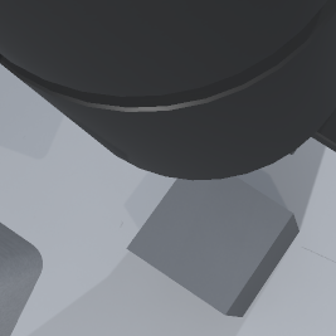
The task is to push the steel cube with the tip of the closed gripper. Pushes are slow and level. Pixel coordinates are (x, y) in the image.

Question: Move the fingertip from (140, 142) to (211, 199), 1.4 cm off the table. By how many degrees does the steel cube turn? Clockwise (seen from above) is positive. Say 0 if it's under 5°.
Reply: 14
